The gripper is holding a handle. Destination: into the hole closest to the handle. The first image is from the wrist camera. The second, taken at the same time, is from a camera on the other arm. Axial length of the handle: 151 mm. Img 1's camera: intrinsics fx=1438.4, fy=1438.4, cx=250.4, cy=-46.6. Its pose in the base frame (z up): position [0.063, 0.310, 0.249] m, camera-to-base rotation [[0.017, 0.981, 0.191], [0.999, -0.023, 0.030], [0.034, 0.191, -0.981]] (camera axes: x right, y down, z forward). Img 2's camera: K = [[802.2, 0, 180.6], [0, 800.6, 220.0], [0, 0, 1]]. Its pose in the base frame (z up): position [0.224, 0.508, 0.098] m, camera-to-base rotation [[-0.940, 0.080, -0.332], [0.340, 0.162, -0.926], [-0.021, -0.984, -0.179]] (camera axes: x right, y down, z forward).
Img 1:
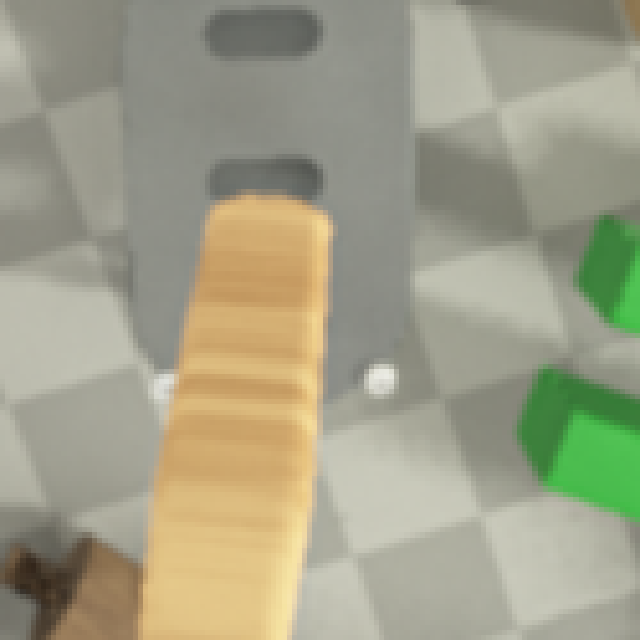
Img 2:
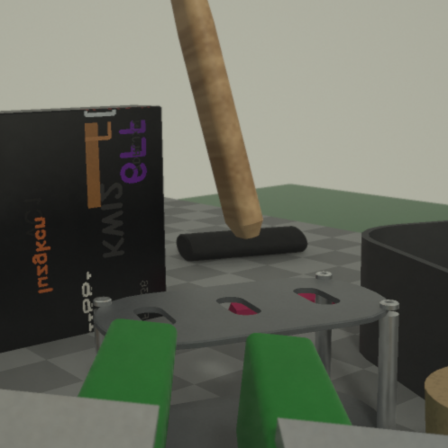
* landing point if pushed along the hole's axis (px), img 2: (247, 304)
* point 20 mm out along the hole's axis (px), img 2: (237, 232)
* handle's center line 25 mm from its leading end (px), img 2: (224, 144)
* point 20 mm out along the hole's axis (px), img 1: (271, 231)
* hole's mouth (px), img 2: (238, 305)
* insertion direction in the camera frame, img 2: [0.02, 0.98, 0.18]
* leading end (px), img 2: (247, 235)

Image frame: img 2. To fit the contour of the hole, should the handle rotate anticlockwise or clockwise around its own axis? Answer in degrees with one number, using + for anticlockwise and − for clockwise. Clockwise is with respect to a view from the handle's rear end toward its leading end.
4

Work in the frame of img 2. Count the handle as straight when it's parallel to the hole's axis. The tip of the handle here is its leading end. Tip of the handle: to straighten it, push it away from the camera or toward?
Away
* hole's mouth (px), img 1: (265, 182)
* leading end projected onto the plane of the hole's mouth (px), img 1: (264, 164)

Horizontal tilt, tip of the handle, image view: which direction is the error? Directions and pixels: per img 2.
Right
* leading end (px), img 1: (270, 209)
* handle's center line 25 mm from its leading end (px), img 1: (256, 317)
